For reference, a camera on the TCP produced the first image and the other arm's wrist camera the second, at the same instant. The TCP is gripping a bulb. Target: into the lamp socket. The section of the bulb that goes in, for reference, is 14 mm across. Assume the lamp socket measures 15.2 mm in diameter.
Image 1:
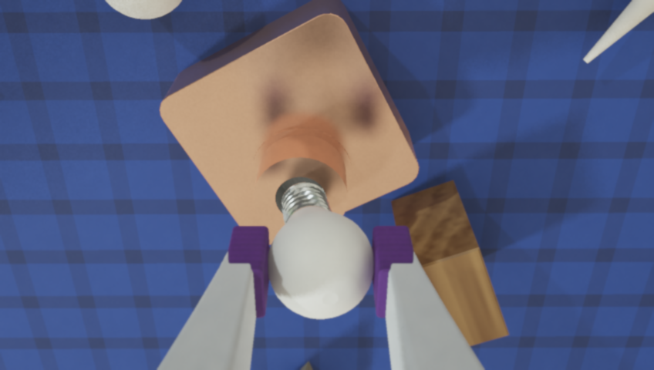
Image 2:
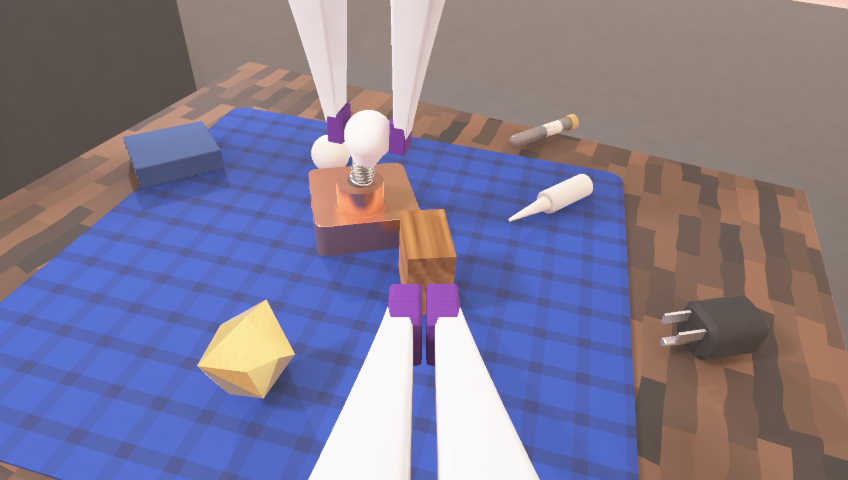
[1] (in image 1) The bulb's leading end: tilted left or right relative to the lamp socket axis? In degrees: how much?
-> Left, 10°
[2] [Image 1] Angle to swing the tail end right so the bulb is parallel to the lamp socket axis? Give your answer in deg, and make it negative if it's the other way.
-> -10
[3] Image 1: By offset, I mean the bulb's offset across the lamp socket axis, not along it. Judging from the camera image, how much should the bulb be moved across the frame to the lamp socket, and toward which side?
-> 1.0 mm toward the left
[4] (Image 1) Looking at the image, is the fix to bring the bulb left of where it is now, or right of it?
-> The fix is to bring it left.
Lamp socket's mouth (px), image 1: [300, 199]
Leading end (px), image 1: [303, 201]
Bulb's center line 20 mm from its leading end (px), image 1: [314, 240]
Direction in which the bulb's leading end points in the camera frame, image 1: [-0.17, -0.49, 0.86]
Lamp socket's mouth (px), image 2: [359, 180]
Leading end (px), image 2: [361, 179]
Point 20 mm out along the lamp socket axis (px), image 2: [359, 150]
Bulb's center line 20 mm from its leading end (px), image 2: [366, 150]
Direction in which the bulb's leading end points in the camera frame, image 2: [-0.21, 0.72, 0.66]
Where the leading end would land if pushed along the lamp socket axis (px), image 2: [361, 180]
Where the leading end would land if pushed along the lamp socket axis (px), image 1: [303, 199]
